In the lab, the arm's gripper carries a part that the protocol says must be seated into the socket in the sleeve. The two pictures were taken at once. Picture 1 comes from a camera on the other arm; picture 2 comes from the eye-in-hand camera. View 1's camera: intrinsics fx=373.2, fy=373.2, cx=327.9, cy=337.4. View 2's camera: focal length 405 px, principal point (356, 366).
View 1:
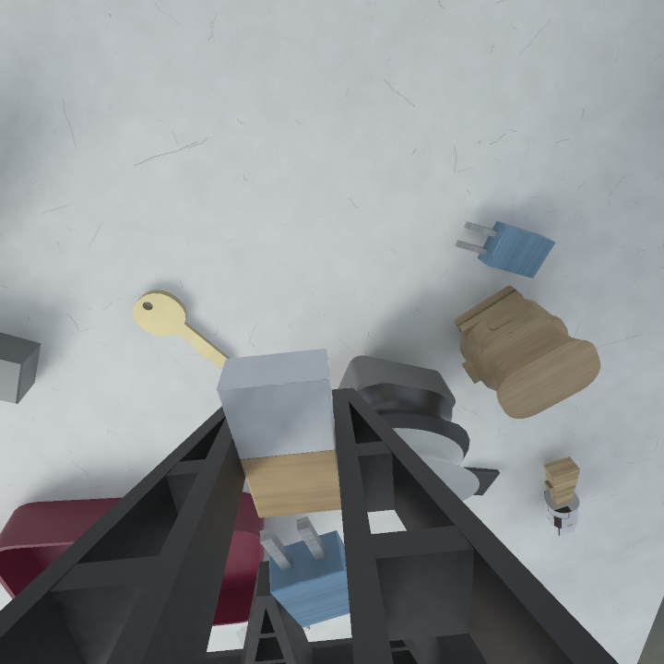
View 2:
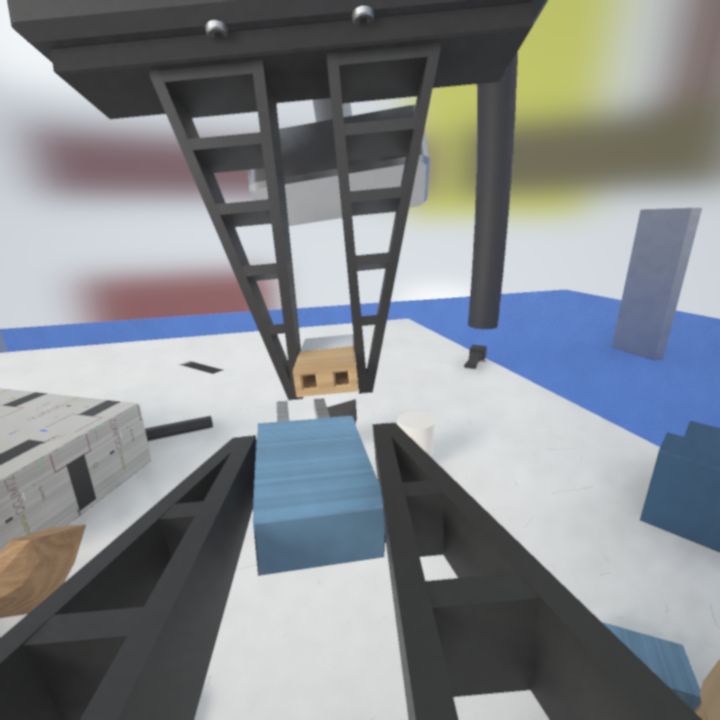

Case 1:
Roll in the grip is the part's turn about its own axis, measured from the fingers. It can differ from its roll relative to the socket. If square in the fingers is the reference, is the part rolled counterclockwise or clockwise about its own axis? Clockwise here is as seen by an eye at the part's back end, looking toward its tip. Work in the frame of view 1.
Clockwise
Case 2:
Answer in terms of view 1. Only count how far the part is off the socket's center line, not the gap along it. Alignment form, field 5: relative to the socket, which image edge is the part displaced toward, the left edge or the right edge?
Left edge
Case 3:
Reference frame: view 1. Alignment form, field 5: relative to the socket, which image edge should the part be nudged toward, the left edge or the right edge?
Right edge
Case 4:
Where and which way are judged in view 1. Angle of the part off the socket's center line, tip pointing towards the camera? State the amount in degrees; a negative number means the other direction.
+1
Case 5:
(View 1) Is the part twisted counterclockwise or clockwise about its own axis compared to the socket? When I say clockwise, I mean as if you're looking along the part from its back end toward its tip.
Clockwise
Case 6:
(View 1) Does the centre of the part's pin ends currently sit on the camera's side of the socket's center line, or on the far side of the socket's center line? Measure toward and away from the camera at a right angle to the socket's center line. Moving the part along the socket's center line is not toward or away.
Far side
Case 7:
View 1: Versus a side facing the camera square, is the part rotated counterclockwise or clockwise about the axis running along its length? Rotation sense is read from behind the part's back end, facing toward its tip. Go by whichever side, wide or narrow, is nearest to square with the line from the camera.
Counterclockwise
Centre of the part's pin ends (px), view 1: (283, 529)
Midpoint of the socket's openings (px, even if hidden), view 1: (301, 495)
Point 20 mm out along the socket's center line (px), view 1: (313, 551)
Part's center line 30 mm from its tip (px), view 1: (321, 584)
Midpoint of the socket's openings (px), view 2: (325, 380)
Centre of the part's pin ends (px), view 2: (300, 404)
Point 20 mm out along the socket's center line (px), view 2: (321, 415)
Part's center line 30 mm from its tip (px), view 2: (314, 492)
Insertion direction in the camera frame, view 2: [-0.03, -0.32, 0.95]
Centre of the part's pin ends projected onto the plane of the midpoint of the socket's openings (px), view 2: (305, 385)
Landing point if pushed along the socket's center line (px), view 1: (274, 494)
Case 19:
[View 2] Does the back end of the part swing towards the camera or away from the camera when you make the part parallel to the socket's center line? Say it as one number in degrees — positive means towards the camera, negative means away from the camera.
+1
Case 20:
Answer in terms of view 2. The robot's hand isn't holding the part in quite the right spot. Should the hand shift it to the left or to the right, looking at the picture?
It should shift it to the right.
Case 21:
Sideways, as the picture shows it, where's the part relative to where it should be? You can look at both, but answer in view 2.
Too far left
